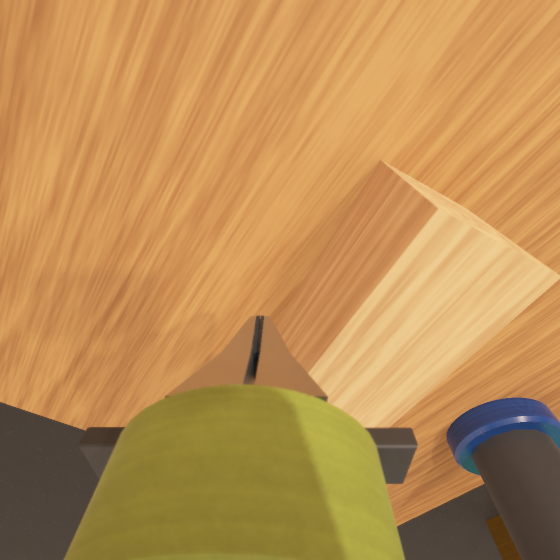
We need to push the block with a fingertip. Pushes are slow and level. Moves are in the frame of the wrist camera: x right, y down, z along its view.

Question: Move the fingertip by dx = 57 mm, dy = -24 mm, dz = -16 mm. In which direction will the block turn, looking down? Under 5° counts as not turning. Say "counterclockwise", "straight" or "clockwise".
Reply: clockwise

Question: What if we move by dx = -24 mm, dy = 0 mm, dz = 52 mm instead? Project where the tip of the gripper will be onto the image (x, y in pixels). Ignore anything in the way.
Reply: (227, 316)

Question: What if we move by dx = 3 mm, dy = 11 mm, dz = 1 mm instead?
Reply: (267, 352)

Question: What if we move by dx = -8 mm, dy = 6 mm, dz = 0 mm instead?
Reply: (243, 342)

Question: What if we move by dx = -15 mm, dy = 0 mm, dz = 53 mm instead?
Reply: (241, 316)
